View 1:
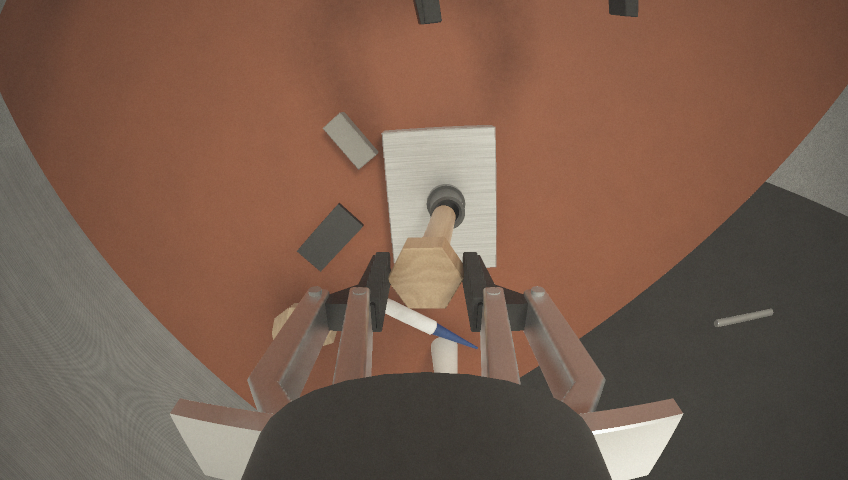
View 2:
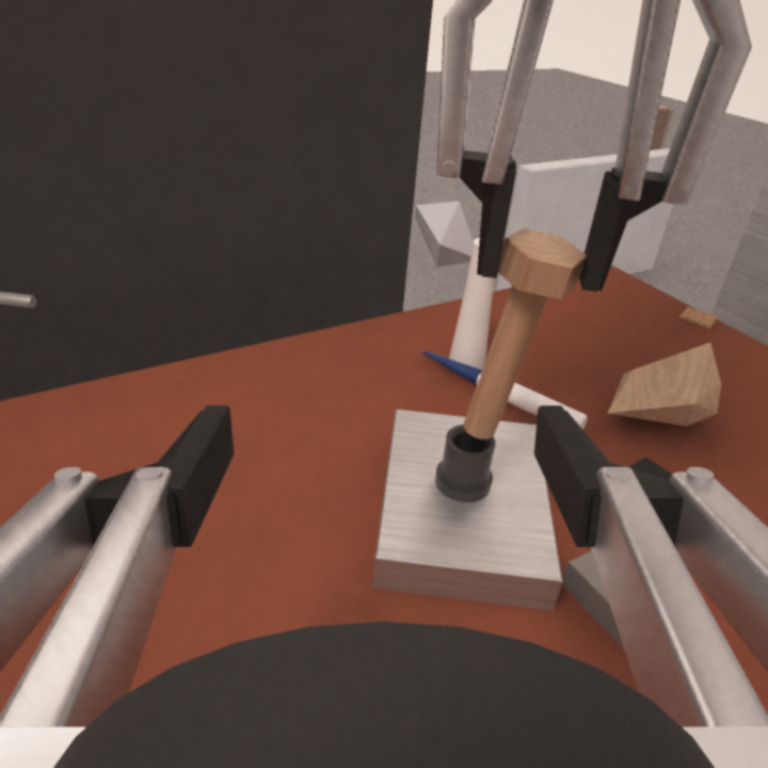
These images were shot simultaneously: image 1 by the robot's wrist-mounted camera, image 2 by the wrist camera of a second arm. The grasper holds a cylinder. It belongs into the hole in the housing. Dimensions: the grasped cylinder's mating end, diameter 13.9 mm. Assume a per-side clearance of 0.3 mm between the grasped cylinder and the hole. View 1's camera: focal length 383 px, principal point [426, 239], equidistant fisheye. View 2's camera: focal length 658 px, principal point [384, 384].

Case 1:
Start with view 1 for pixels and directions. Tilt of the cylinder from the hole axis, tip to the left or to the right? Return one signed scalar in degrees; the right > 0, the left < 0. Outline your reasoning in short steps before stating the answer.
Tip at [443, 216]
50 mm back along its center line: [434, 247]
If it were straight, that would be at [448, 249]
The difference has a component of 13.4 px to the left
At about 2.12 px/mm, that's 13.4 / 2.12 = 6.3 mm
Its tail end leans asin(6.3 / 50) = 7° that way, so its tip points to the right
Final answer: 7
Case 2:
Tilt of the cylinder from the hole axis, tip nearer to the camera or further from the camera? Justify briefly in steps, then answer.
Tip at [443, 216]
50 mm back along its center line: [434, 247]
If it were straight, that would be at [448, 249]
The difference has a component of 3.7 px nearer to the camera
At about 1.96 px/mm, that's 3.7 / 1.96 = 1.9 mm
Its tail end leans asin(1.9 / 50) = 2° that way, so its tip points further from the camera
Final answer: Further
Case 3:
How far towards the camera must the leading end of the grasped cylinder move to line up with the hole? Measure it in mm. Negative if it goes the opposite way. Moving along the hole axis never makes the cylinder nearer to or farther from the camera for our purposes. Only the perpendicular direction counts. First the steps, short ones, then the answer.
View 1: tip at [443, 216], hole at [447, 213]
View 2: tip at [479, 428], hole at [470, 439]
Let g be the gap along the axis, d the offset away from view 1's camera, and s the offset to the right in view 1
s ≈ -2.6 mm
In view 1 it looks 1.6 mm out along the axis: 0.3 g + 0.95 d + 0.02 s = 1.6
In view 2 it looks 5.5 mm out along the axis: 0.79 g + 0.6 d - 0.14 s = 5.5
Solving: g = 6.8 mm, d = -0.4 mm
Final answer: -0.4
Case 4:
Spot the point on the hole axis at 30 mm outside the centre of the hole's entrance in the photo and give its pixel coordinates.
[450, 229]
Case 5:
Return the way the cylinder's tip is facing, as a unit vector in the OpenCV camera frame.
[0.13, -0.34, 0.93]
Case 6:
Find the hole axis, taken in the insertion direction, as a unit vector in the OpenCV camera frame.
[0.00, -0.36, 0.93]
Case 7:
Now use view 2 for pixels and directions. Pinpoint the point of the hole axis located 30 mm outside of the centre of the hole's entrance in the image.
[481, 382]
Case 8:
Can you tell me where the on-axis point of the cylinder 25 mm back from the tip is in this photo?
[496, 381]
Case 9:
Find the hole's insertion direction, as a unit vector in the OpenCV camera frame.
[-0.07, 0.82, 0.56]
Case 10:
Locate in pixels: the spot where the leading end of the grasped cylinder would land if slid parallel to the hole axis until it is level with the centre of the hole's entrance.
[476, 440]
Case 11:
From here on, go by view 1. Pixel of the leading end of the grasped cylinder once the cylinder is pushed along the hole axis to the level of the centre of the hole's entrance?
[443, 213]
